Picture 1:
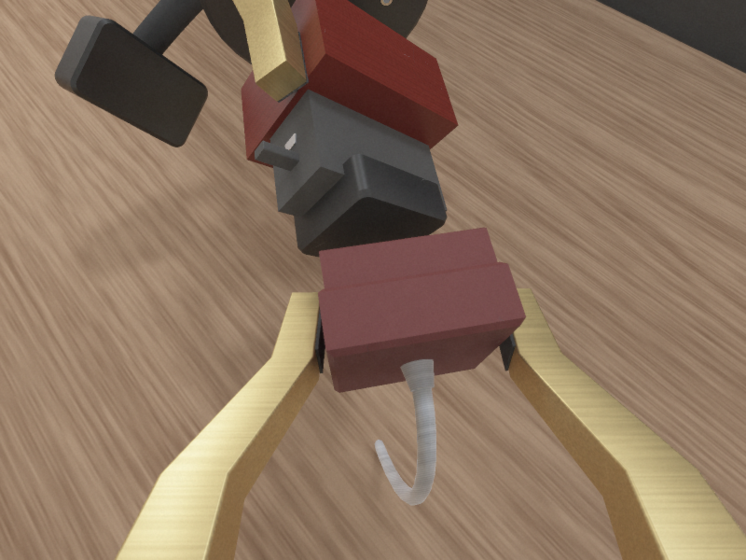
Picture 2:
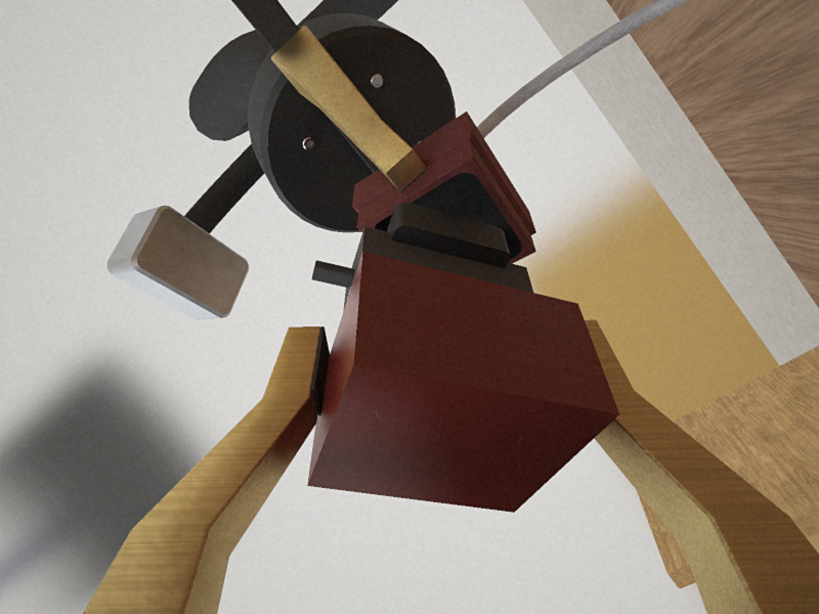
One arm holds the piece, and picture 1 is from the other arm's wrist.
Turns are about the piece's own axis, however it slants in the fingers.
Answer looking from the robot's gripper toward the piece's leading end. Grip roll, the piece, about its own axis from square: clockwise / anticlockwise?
clockwise
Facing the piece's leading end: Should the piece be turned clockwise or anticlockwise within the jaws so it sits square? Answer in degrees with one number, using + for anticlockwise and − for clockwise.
-19.2
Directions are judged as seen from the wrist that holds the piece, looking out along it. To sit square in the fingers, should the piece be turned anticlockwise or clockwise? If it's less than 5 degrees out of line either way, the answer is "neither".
anticlockwise
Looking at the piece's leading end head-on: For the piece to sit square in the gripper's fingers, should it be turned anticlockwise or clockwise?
clockwise
